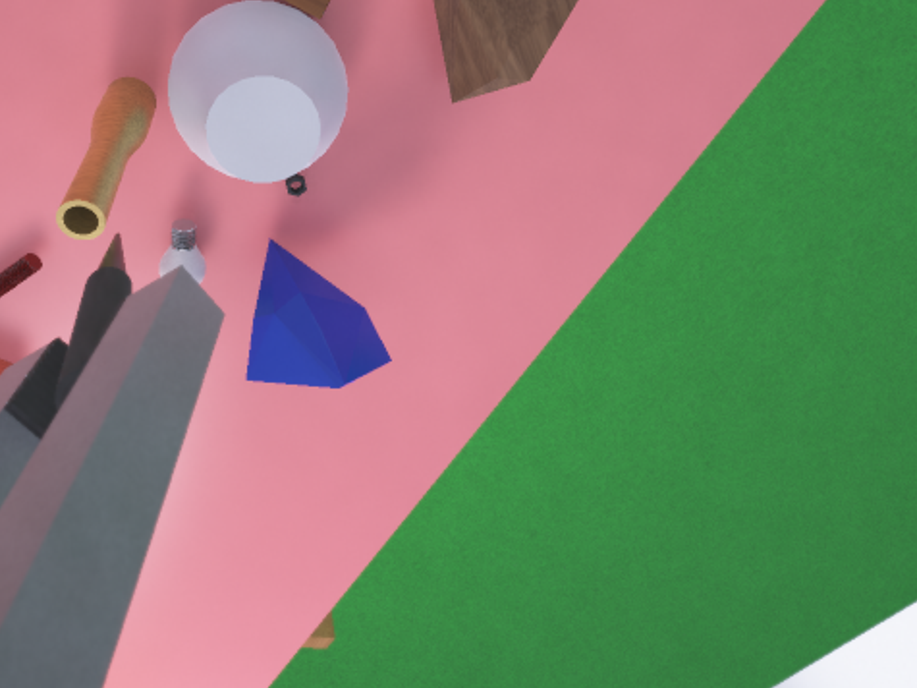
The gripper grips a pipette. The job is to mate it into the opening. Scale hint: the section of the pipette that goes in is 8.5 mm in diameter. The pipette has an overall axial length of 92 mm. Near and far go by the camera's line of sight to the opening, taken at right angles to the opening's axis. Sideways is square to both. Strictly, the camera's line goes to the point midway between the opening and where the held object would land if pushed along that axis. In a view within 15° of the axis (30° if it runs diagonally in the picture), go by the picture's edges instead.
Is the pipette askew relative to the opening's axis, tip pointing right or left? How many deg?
left, 1 deg
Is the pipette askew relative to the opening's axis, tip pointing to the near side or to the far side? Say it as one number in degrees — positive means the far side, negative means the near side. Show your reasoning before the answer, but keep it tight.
Tip at [117, 235]
50 mm back along its center line: [107, 297]
If it were straight, that would be at [81, 354]
The difference has a component of 53.8 px to the near side
At about 3.37 px/mm, that's 53.8 / 3.37 = 16.0 mm
Its tail end leans asin(16.0 / 50) = 19° that way, so its tip points to the far side
=> 19
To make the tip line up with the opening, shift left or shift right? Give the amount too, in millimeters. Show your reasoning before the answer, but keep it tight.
Tip at [117, 235], opening at [80, 220]
Gap along the axis ≈ 1.4 mm
Pushed straight in, it lands at [118, 233]
Its miss has a component of 39.7 px right
Scale that way ≈ 3.52 px/mm
Offset = 39.7 / 3.52 = 11.3 mm
=> left, 11.3 mm
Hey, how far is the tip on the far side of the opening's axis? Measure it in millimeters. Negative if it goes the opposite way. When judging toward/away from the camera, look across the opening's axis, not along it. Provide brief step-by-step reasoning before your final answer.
Tip at [117, 235], opening at [80, 220]
Gap along the axis ≈ 1.4 mm
Pushed straight in, it lands at [118, 233]
Its miss has a component of 0.9 px to the far side
Scale that way ≈ 2.76 px/mm
Offset = 0.9 / 2.76 = 0.3 mm
=> 0.3
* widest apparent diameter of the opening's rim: 36 px
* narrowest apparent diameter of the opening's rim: 28 px
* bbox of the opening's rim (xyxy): [63, 206, 98, 234]
